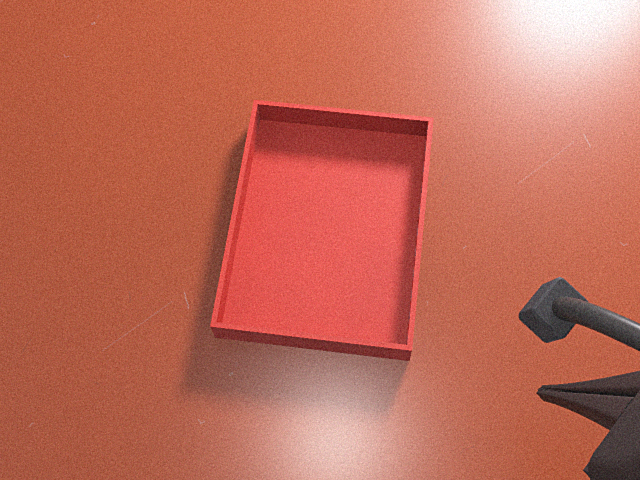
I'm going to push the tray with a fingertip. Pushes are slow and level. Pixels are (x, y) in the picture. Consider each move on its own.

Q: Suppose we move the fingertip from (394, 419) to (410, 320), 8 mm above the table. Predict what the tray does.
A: It slides, and turns counterclockwise by about 10° (seen from above).

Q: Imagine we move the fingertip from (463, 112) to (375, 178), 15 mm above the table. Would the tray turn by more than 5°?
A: Yes.

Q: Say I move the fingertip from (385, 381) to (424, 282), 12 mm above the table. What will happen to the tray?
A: It slides, and turns counterclockwise by about 20° (seen from above).

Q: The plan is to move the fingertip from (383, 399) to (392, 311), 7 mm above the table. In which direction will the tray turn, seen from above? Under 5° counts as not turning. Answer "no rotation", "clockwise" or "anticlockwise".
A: anticlockwise

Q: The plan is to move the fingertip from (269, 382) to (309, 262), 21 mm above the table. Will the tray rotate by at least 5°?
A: No.

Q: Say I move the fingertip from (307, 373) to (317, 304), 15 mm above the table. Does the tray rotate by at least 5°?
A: No.

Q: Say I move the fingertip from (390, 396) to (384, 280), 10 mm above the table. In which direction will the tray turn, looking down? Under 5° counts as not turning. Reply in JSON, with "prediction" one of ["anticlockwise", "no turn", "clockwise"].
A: {"prediction": "anticlockwise"}

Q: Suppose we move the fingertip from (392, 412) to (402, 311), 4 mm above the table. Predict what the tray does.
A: It slides, and turns counterclockwise by about 10° (seen from above).

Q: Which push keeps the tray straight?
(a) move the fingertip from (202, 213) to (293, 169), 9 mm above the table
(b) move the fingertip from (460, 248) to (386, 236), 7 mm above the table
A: (b)
